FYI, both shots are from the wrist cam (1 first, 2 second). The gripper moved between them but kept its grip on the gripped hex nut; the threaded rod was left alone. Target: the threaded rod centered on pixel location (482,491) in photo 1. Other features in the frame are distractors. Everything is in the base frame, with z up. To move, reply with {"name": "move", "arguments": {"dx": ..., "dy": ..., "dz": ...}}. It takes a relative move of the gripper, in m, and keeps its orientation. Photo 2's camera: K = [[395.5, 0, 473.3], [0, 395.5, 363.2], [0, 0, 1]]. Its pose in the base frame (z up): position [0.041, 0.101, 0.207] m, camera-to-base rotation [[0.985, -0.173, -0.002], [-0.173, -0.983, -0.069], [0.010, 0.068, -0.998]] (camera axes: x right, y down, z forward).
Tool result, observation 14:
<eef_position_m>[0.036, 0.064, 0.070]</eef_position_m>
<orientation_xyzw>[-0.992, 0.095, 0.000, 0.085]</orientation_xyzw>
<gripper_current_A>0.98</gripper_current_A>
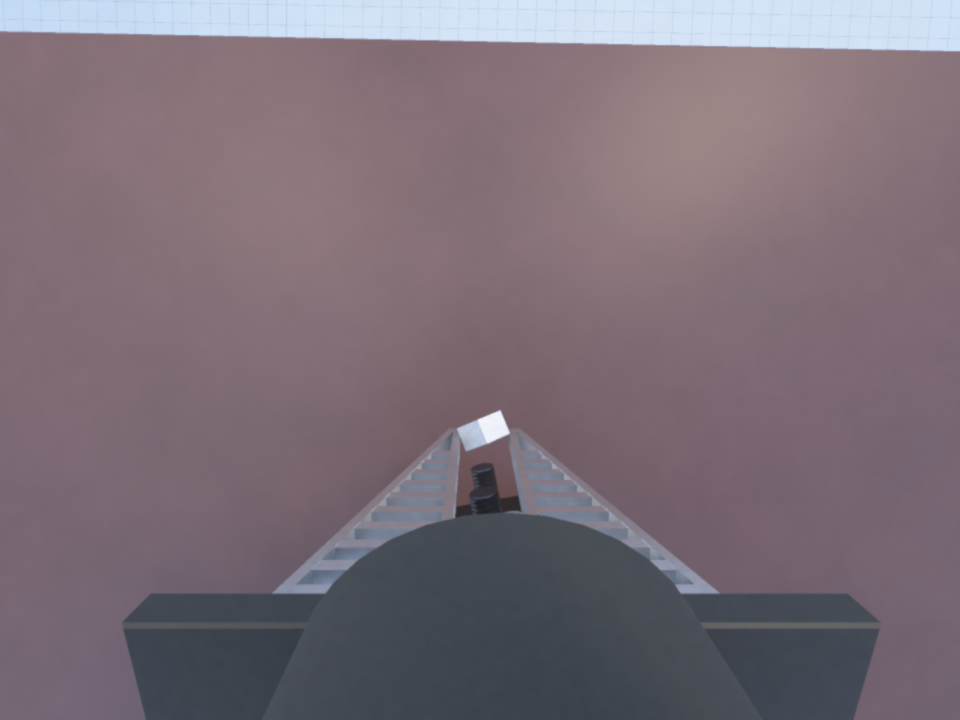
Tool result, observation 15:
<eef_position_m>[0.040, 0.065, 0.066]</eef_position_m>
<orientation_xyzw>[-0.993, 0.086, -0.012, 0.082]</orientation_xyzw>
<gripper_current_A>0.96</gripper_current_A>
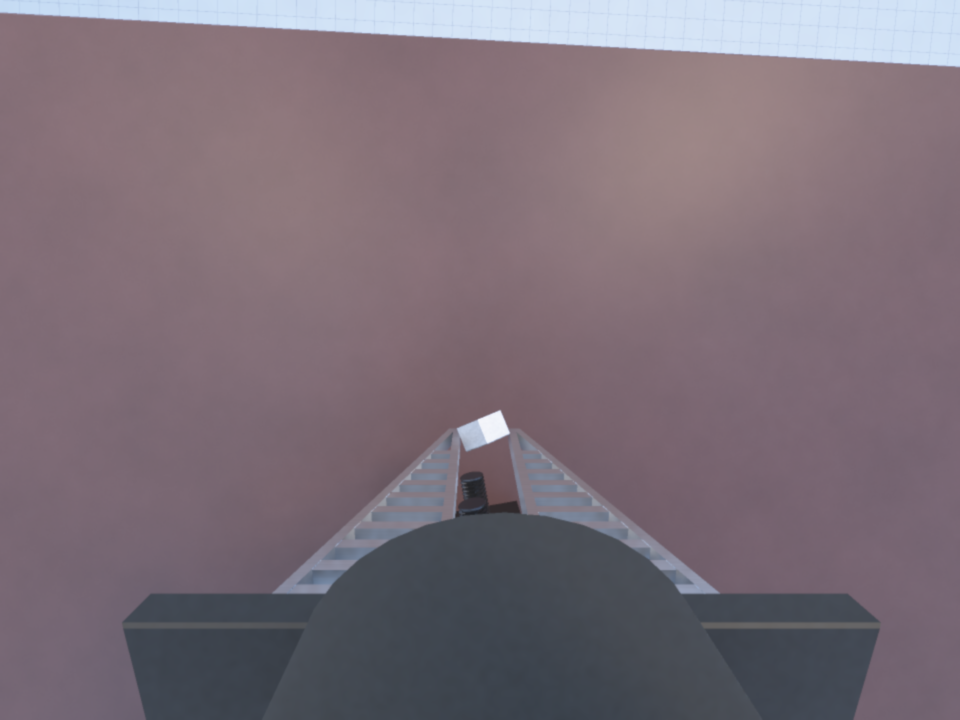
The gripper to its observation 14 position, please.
{"name": "move", "arguments": {"dx": -0.004, "dy": -0.001, "dz": 0.004}}
